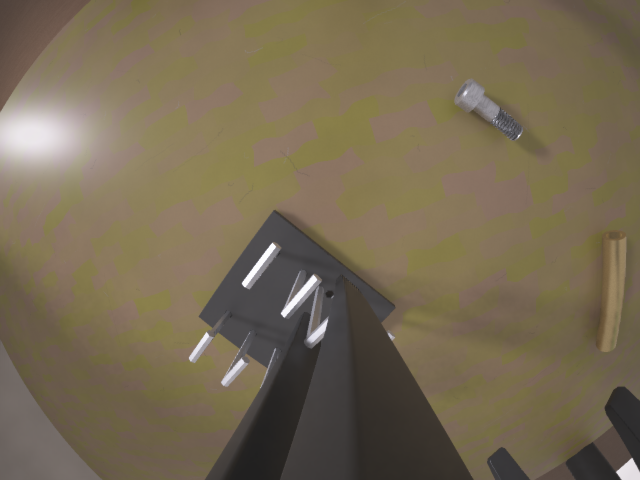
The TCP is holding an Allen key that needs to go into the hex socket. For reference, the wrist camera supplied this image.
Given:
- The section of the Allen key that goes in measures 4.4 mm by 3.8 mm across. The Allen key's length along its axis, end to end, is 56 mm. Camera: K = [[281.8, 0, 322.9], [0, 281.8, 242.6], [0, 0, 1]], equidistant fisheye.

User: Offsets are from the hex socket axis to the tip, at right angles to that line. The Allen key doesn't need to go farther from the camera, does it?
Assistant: Yes, it does.
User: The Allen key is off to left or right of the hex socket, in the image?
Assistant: Left
